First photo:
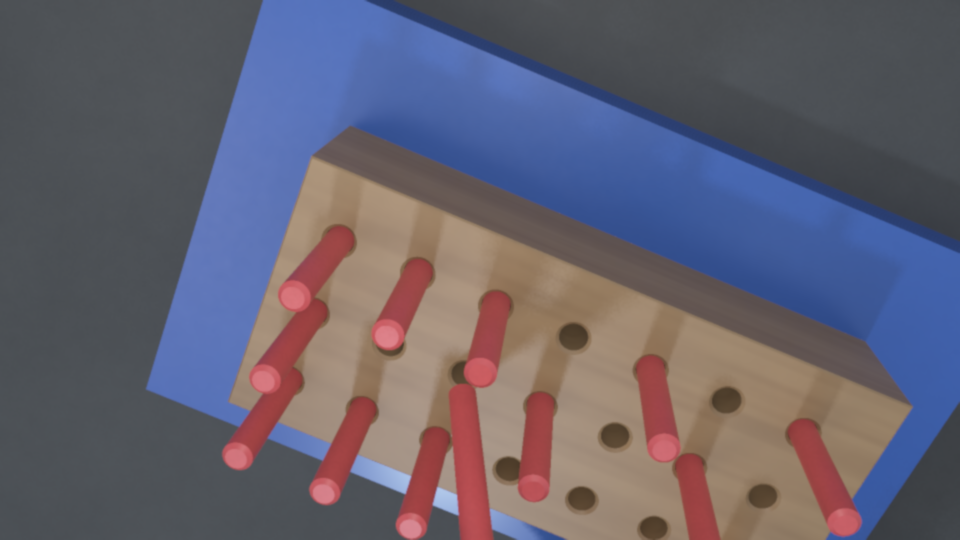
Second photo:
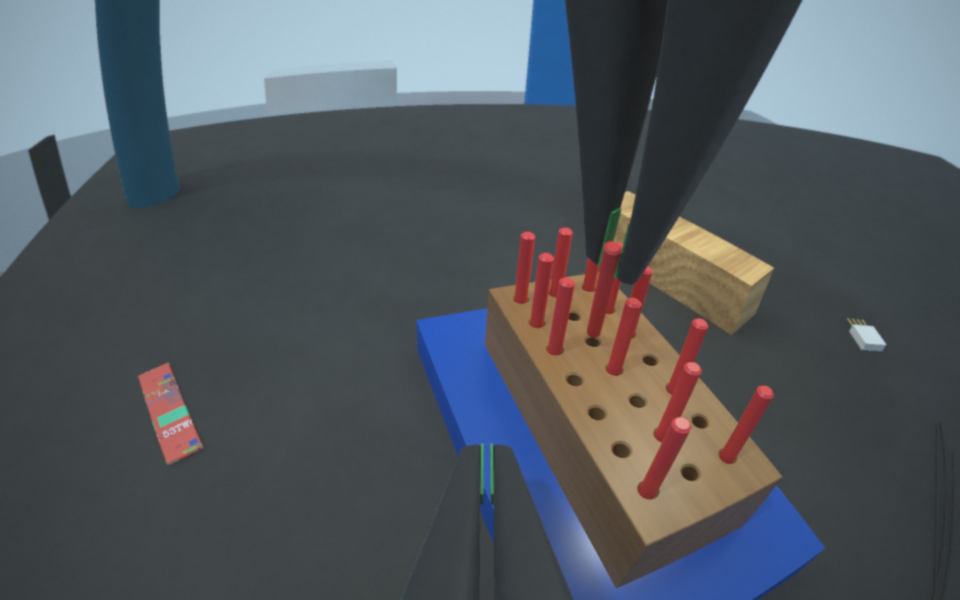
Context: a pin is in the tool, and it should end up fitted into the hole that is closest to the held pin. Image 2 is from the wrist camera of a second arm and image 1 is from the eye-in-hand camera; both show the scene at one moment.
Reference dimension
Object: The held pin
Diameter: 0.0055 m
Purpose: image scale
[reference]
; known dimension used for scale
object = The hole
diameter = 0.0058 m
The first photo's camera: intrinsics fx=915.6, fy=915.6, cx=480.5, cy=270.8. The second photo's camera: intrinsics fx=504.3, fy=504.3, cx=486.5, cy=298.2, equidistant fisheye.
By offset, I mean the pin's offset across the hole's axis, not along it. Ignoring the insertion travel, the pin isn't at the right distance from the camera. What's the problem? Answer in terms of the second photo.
It's too close to the camera.

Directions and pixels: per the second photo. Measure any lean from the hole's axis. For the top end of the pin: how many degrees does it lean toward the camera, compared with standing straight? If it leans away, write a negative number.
+21°

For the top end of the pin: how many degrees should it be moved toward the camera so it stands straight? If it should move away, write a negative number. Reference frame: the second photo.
-21°
